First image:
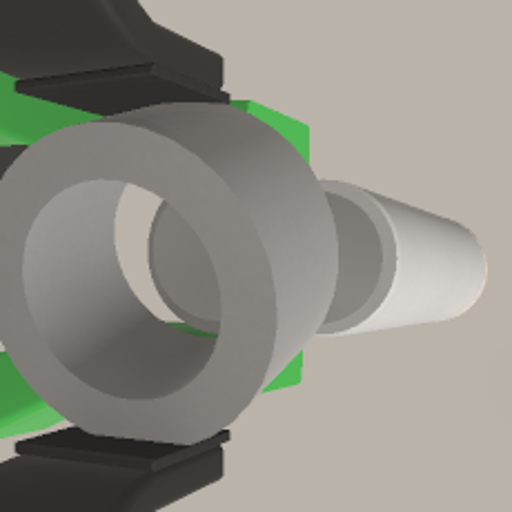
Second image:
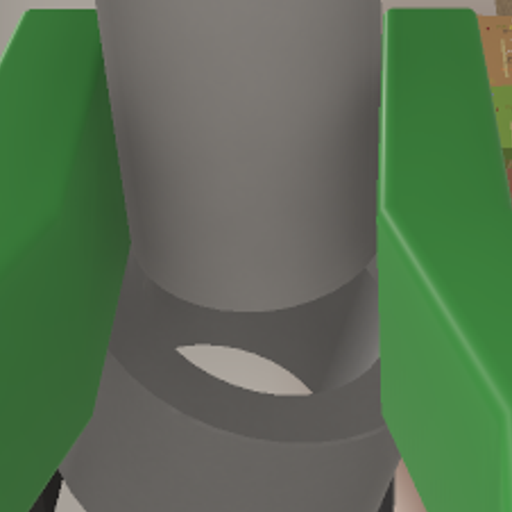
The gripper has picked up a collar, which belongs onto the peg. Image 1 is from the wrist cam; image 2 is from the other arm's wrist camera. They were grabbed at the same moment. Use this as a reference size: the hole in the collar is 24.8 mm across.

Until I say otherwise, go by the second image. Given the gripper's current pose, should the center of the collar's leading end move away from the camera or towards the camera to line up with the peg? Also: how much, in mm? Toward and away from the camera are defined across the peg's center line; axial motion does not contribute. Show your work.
The second image: leading end at [268, 298], peg at [260, 238]
The first image: leading end at [198, 245], peg at [215, 248]
Let g be the gap along the axis, d the offset away from the second image's camera, and s the offset to the right in the second image
s ≈ 0.3 mm
In the second image it looks 6.0 mm out along the axis: 0.75 g - 0.66 d = 6.0
In the first image it looks 2.2 mm out along the axis: 0.43 g - 0.9 d - 0.06 s = 2.2
Solving: g = 10.1 mm, d = 2.3 mm
Answer: Towards, 2.3 mm
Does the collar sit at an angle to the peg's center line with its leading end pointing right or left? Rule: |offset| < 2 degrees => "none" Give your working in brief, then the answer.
Leading end at [268, 298]
20 mm back along its center line: [223, 431]
If it were straight, that would be at [280, 436]
The difference has a component of 55.7 px left
At about 9.5 px/mm, that's 55.7 / 9.5 = 5.9 mm
Its tail end leans asin(5.9 / 20) = 17° that way, so its leading end points right
Answer: Right
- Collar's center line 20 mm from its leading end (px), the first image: [117, 292]
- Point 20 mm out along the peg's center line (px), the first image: [143, 241]
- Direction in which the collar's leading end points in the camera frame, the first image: [0.48, -0.27, 0.84]
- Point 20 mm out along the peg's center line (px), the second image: [273, 386]
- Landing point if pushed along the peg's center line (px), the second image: [262, 222]
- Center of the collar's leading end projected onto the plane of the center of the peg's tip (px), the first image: [230, 248]
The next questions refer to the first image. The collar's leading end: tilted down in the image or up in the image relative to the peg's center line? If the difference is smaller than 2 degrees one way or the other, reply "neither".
Up
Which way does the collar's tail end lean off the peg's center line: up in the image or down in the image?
Down
